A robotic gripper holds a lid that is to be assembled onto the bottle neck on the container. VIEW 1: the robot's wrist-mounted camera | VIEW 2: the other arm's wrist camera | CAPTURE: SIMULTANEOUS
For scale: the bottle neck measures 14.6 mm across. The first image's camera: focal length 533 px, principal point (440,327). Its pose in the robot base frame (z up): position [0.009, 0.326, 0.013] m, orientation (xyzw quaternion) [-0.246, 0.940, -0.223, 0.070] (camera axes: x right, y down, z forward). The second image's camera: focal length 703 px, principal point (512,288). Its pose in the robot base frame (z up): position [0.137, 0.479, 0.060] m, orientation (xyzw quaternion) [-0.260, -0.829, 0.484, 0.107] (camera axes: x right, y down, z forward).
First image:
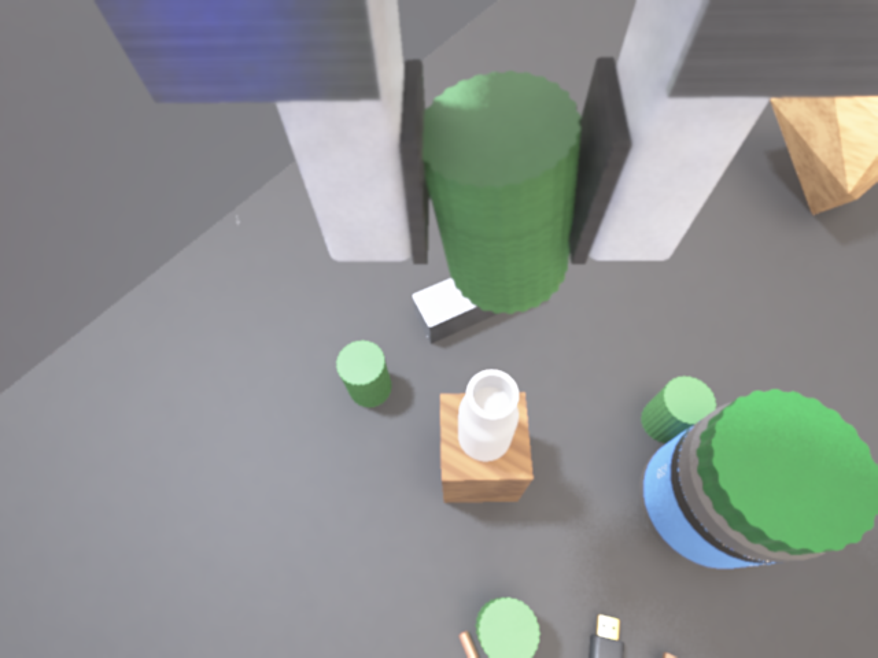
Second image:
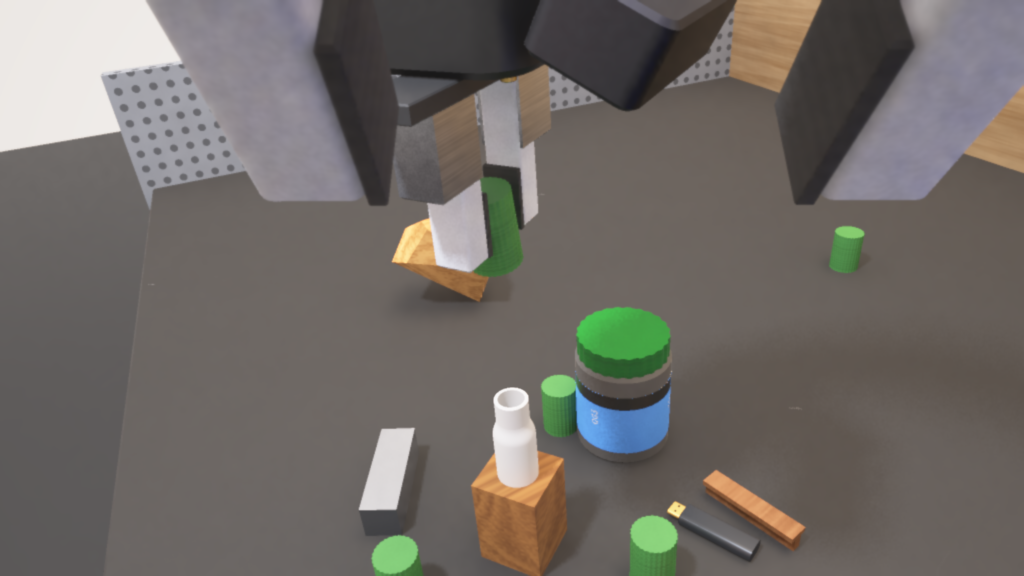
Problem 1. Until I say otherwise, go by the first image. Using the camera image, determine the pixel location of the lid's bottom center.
(507,262)
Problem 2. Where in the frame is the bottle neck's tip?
(492,393)
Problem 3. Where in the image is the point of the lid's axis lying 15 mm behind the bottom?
(503,204)
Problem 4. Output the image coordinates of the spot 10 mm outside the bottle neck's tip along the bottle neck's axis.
(495,380)
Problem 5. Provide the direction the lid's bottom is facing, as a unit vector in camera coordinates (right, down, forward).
[0.16, 0.47, 0.87]
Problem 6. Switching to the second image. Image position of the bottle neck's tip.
(511,398)
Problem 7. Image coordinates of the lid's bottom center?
(496,260)
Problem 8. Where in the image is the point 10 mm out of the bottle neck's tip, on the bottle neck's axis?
(509,379)
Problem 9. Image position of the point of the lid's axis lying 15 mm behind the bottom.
(489,226)
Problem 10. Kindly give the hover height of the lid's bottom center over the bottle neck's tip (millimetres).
68 mm
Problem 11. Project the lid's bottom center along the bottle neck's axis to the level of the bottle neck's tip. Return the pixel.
(510,401)
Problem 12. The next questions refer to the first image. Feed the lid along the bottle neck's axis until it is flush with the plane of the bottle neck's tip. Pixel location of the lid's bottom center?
(486,396)
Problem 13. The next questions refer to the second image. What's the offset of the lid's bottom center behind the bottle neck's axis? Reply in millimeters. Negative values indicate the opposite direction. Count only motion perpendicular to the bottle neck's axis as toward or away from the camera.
-2
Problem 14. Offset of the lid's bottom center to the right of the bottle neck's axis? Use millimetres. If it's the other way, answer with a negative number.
0
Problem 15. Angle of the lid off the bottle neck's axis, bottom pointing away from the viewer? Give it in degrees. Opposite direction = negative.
6
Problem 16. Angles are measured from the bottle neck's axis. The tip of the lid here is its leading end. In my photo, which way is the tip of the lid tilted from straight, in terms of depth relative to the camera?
Away from the camera
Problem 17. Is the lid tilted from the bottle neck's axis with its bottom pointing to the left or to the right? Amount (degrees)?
right, 5°
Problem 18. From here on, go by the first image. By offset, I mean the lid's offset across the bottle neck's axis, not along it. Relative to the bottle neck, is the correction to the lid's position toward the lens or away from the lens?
Away from the lens
